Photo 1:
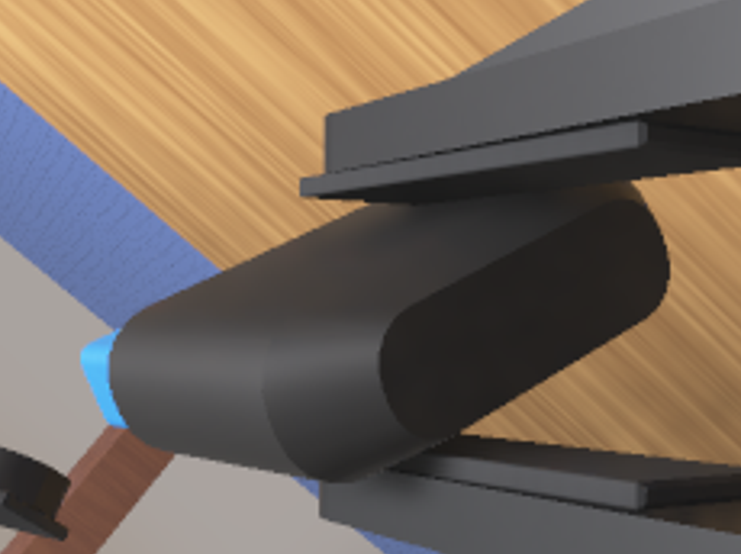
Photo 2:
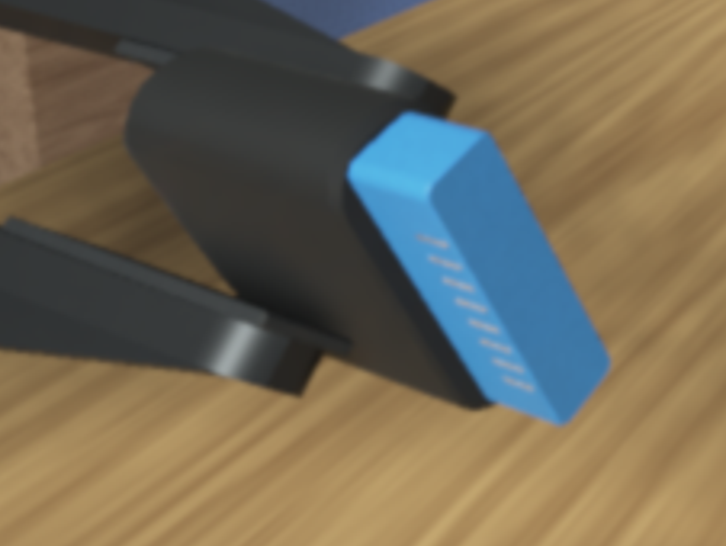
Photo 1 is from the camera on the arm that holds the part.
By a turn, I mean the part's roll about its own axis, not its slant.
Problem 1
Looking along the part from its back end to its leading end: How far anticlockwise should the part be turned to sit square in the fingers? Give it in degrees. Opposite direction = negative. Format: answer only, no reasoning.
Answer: -24.8

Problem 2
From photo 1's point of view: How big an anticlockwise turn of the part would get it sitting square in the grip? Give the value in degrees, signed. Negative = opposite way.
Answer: -24.8
